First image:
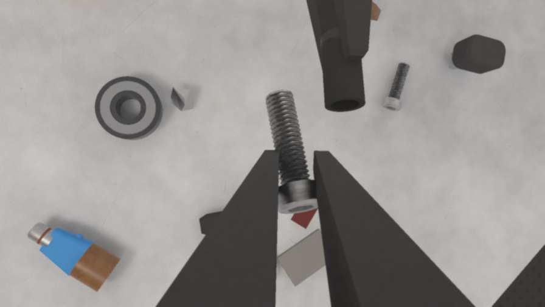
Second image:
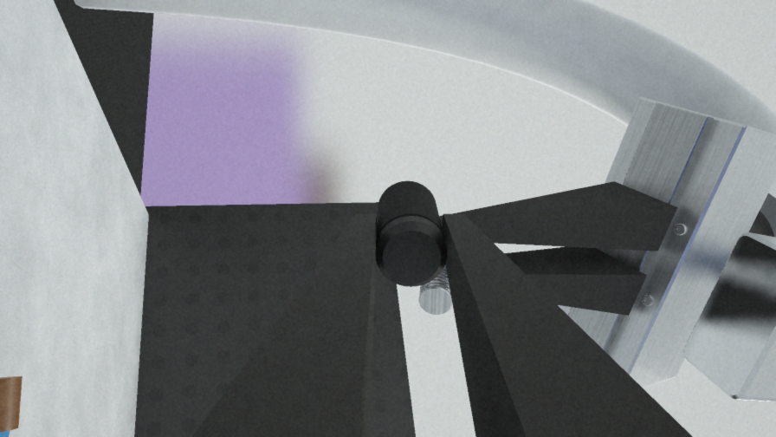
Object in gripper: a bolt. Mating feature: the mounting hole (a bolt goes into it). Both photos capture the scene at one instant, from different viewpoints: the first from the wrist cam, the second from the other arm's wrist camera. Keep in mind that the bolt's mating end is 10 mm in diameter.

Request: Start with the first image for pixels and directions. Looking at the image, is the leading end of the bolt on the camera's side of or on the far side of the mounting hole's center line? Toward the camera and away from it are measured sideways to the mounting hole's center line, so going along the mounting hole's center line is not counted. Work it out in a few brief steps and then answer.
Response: The first image: tip at (278, 96), mounting hole at (344, 105)
The second image: tip at (435, 301), mounting hole at (407, 209)
Let g be the gap along the axis, d the offset away from the first image's camera, and s the offset to the right in the first image
s ≈ -23.6 mm
In the first image it looks -5.2 mm out along the axis: 0.94 g + 0.34 d + 0.03 s = -5.2
In the second image it looks 5.6 mm across the axis (right is positive): -0.89 d + 0.45 s = 5.6
Solving: g = 1.8 mm, d = -18.2 mm
So: camera's side
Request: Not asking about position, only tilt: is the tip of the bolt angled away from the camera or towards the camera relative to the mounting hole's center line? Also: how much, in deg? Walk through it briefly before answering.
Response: If it were straight, the bolt would be seen about 68° from end-on
It's seen about 63° from end-on
Its tail end leans 68 - 63 = 5° towards the camera, so its tip points away from the camera
So: 5° away
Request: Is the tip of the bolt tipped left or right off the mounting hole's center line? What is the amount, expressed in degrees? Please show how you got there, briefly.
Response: Tip at (278, 96)
30 mm back along its center line: (295, 179)
If it were straight, that would be at (281, 182)
The difference has a component of 14.1 px right
At about 3.09 px/mm, that's 14.1 / 3.09 = 4.6 mm
Its tail end leans asin(4.6 / 30) = 9° that way, so its tip points left
So: 9° left
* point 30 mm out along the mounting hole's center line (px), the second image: (404, 176)
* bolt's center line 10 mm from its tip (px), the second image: (437, 281)
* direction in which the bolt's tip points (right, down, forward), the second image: [-0.12, 0.46, -0.88]
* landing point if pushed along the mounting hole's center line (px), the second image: (436, 304)
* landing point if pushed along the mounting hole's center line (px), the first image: (278, 91)
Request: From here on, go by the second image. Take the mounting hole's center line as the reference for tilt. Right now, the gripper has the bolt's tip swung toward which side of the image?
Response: Left
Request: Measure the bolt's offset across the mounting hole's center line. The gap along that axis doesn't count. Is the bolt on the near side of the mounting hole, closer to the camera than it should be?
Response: No
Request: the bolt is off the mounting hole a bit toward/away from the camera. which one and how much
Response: away, 29.6 mm
